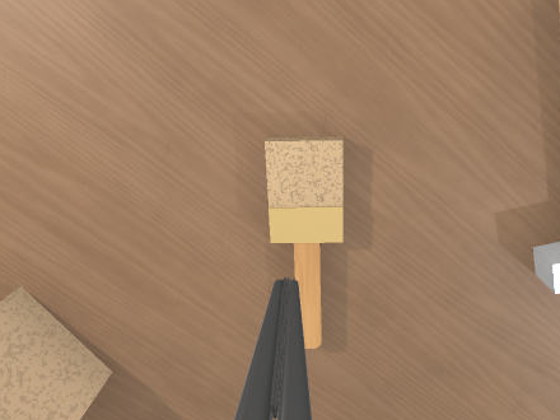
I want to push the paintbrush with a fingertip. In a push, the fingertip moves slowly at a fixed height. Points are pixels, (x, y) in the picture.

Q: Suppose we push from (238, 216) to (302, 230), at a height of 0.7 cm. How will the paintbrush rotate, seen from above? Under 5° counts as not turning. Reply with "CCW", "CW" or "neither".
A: neither
